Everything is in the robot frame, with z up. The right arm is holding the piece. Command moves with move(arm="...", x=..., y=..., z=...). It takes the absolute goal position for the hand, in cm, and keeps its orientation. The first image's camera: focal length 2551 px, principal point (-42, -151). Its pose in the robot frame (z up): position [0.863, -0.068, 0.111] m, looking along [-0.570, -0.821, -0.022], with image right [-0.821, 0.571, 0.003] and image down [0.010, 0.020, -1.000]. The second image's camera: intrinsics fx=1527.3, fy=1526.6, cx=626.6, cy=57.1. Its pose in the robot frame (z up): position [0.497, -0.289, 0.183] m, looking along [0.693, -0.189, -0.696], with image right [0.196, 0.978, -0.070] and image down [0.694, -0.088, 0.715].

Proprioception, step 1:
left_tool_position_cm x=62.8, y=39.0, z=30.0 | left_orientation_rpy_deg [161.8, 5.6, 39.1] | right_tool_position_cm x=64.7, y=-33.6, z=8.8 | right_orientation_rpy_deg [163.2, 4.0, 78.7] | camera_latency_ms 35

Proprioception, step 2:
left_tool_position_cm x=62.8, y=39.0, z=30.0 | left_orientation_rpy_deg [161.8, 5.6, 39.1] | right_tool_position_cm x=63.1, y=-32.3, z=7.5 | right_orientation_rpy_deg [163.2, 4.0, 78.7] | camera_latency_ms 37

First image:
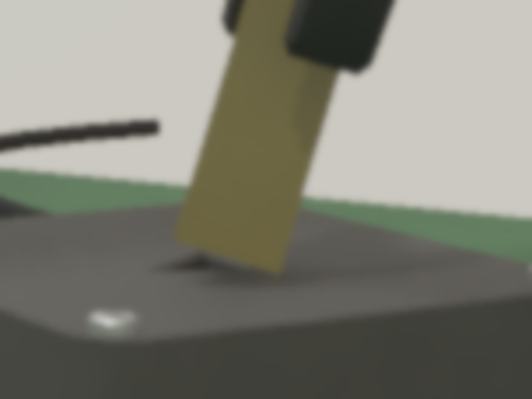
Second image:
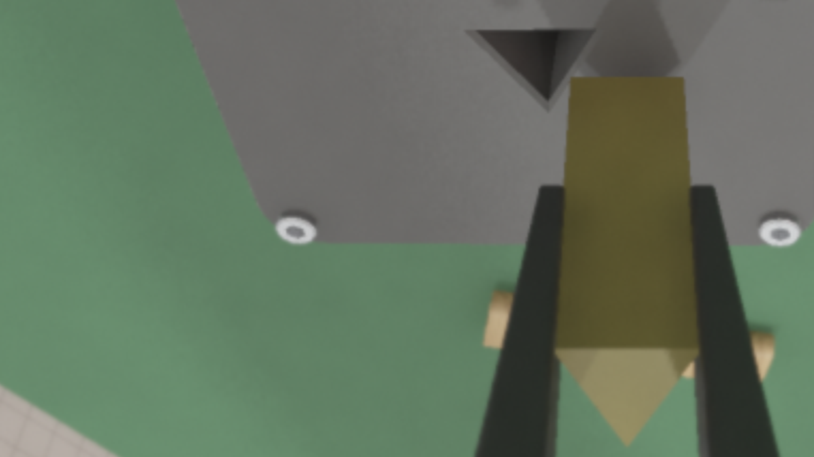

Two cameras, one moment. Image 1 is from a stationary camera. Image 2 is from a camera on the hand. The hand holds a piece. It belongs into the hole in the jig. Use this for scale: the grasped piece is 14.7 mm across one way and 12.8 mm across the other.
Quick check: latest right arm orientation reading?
[163.2, 4.0, 78.7]

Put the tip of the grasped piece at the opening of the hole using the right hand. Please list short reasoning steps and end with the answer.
Now at x=63.1, y=-32.3, z=7.5
Move by x=-0.6, y=-1.1, z=-0.4
x: 63.1 - 0.6 = 62.5
y: -32.3 - 1.1 = -33.4
z: 7.5 - 0.4 = 7.1
Answer: move(arm="right", x=62.5, y=-33.4, z=7.1)

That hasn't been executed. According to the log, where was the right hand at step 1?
x=64.7, y=-33.6, z=8.8
